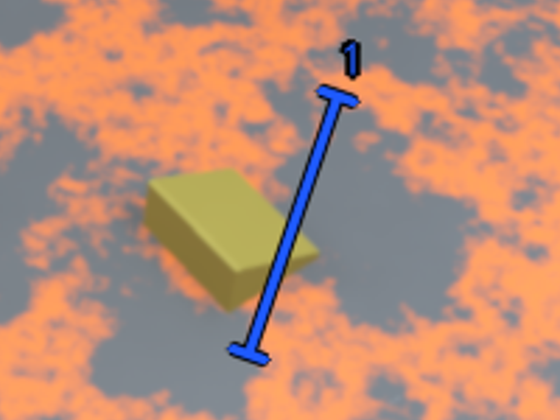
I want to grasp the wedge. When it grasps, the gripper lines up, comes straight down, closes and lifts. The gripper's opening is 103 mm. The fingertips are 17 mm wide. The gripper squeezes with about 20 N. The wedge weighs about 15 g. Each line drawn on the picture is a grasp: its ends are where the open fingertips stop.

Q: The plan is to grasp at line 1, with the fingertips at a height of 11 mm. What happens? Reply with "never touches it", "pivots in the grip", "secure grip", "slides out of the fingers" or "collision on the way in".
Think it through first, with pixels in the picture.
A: Open fingertips: (248, 354) and (337, 96)
Way in: clear.
The fingers overlap it by 8 mm from their tips.
They meet a corner or a slope.
That's too steep for friction to hold.
Answer: slides out of the fingers
